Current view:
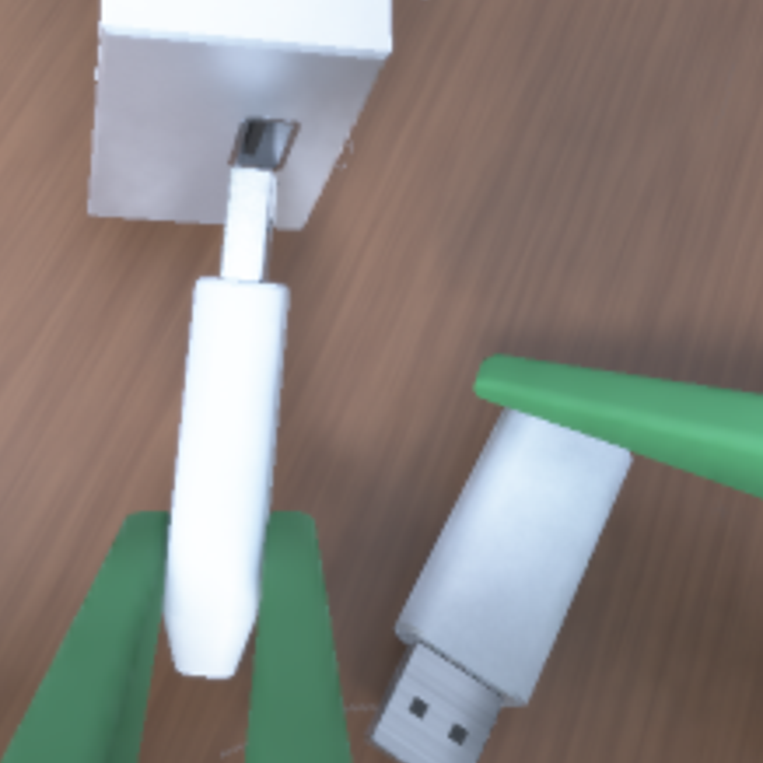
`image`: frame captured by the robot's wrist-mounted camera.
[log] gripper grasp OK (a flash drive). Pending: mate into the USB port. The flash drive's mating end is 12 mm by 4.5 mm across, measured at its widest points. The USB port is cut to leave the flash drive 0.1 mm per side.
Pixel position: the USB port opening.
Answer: (263, 145)
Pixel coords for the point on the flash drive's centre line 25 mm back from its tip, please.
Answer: (233, 404)
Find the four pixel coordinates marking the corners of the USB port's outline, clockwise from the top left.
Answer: (249, 120), (293, 123), (275, 168), (235, 165)
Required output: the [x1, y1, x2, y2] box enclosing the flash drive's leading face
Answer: [230, 166, 277, 181]
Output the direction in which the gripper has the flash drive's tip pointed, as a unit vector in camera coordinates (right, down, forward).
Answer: [0.09, -0.98, 0.19]
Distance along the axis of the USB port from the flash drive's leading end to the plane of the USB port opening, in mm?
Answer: 4 mm
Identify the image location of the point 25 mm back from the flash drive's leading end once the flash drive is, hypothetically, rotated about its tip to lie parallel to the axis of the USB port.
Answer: (249, 399)
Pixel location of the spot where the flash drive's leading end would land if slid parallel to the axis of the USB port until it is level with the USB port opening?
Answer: (256, 144)
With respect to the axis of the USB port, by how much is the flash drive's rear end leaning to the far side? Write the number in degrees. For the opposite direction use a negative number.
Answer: 17
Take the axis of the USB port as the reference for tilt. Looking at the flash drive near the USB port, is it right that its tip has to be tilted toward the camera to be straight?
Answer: No
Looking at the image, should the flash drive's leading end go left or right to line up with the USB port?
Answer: right
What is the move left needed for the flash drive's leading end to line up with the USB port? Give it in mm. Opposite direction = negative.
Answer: -1
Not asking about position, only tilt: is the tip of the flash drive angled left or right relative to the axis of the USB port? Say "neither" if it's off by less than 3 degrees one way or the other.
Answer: right
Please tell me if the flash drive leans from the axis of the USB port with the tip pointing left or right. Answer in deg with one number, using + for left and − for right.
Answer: -4
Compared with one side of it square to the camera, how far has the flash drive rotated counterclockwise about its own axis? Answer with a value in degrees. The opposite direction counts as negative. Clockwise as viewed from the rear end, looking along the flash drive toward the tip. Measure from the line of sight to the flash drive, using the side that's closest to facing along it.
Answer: 4
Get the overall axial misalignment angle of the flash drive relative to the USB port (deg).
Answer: 18
